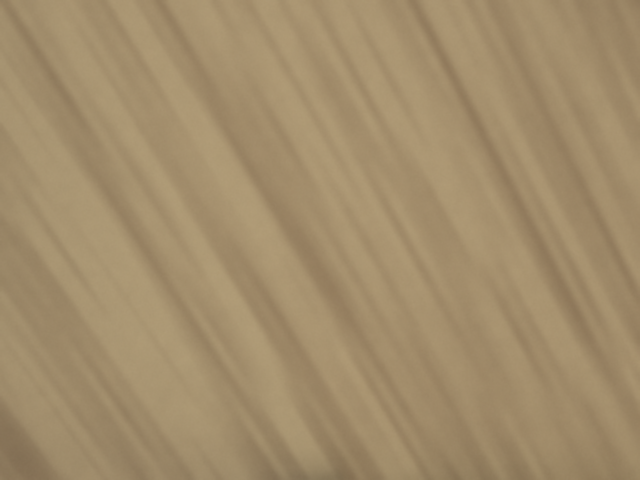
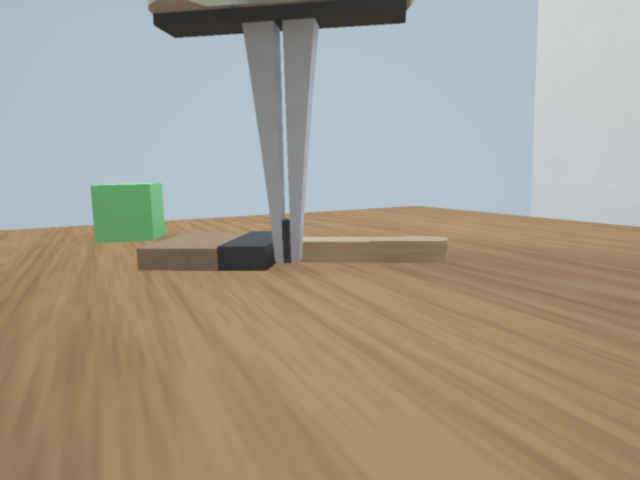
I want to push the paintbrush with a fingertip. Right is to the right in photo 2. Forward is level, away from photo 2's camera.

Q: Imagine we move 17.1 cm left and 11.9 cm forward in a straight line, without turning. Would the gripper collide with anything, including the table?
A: Yes
